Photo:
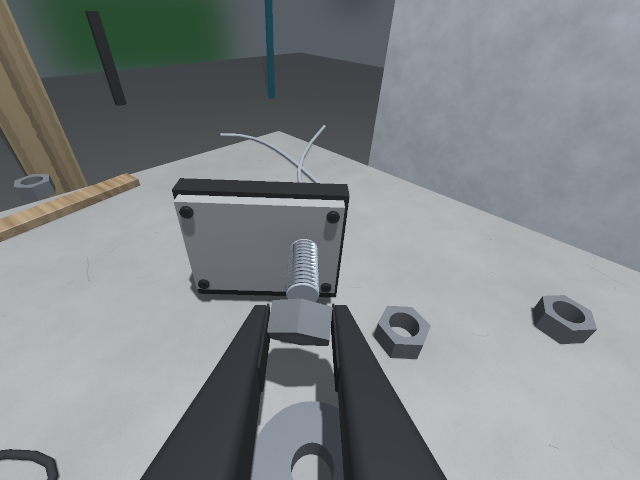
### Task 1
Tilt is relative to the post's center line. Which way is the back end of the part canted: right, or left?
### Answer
It's canted left.
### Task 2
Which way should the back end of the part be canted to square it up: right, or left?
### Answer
It should be canted right.
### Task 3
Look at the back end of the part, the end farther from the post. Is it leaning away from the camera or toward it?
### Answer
Away
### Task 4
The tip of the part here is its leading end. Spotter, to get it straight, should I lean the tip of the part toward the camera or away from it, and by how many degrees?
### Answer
Away from the camera, 25°
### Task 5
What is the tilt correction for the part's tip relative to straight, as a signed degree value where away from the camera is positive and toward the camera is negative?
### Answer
+25°
